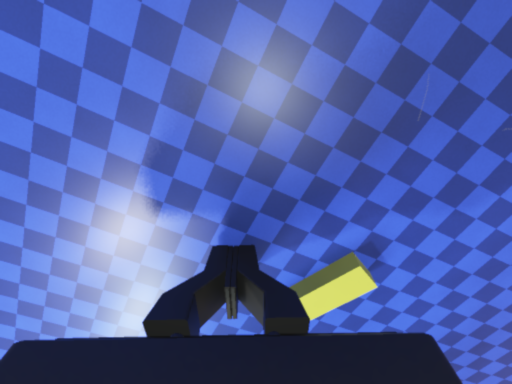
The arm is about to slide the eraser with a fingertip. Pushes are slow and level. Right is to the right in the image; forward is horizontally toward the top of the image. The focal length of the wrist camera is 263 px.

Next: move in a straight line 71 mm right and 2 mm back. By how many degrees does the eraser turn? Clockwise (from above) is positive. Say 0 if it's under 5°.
28

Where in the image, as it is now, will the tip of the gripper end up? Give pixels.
(364, 262)

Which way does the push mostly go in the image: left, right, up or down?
right

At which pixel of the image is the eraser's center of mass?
(325, 289)

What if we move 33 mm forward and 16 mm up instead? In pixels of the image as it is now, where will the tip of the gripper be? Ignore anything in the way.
(229, 229)

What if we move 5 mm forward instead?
(234, 253)

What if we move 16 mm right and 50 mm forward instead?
(267, 176)
